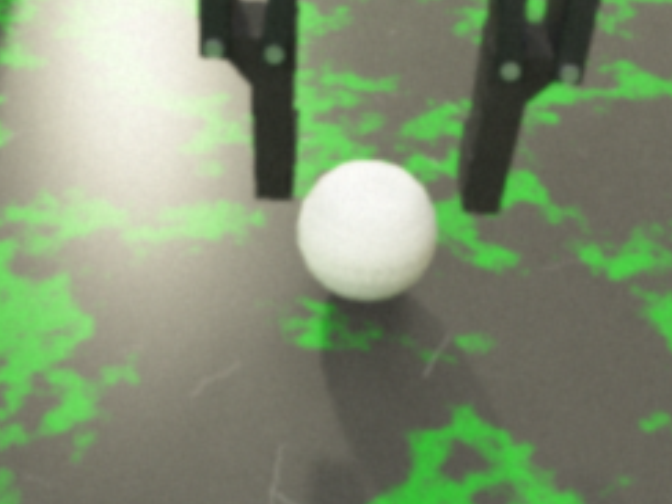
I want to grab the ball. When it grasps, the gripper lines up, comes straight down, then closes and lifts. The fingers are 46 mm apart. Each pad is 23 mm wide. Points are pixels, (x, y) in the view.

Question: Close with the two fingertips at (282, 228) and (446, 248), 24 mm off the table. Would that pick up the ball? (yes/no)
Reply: yes
